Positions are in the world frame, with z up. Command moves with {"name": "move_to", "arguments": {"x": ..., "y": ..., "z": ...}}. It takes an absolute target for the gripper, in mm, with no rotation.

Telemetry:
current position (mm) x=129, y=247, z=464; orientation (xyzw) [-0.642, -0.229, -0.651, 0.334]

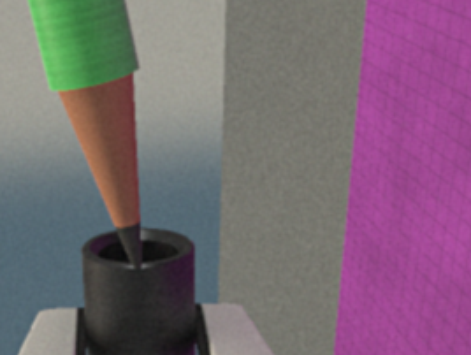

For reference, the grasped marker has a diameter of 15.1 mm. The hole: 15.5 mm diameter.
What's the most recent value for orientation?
[-0.642, -0.229, -0.651, 0.334]

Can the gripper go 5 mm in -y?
{"name": "move_to", "arguments": {"x": 129, "y": 242, "z": 464}}
